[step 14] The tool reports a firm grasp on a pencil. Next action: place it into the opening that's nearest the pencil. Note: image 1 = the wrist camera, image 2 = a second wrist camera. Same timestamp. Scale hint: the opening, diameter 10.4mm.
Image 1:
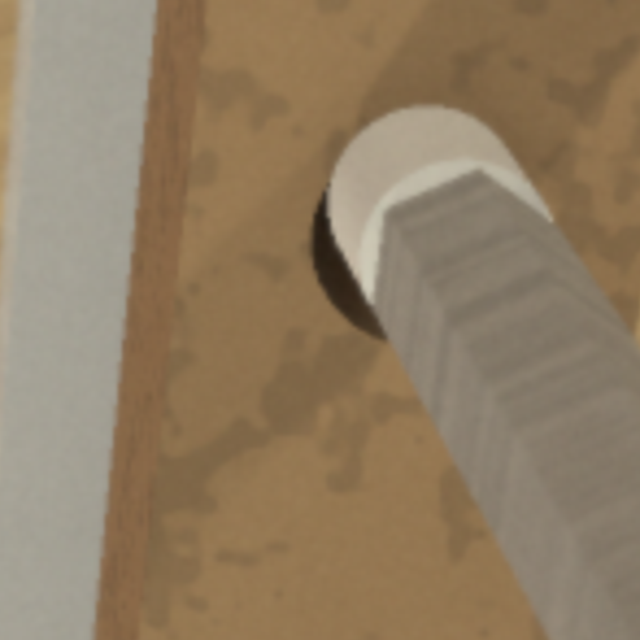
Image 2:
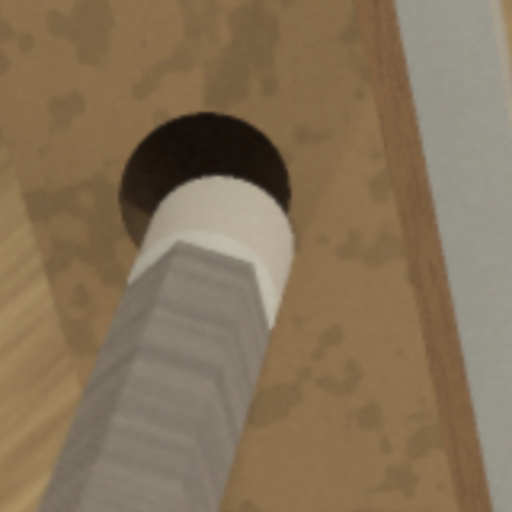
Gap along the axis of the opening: 1 mm
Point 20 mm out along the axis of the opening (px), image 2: (186, 340)
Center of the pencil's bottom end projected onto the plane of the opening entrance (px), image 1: (419, 189)
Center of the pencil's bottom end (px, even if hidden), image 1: (420, 194)
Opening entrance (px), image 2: (204, 197)
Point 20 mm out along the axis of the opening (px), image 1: (463, 421)

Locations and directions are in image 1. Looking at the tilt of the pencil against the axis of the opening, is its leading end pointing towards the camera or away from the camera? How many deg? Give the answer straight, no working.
1° towards

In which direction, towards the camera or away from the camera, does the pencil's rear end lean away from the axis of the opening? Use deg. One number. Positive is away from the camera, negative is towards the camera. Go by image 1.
1
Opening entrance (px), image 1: (423, 244)

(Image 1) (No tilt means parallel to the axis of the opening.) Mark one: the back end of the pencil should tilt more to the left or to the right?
left

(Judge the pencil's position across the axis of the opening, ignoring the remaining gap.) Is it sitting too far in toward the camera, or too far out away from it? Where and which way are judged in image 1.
Too far in toward the camera
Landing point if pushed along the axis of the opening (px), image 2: (223, 235)
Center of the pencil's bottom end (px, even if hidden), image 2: (222, 239)

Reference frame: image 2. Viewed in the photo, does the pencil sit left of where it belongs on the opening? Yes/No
No

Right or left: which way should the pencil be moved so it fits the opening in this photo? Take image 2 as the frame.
left

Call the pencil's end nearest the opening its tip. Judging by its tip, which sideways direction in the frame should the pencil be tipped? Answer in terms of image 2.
Left
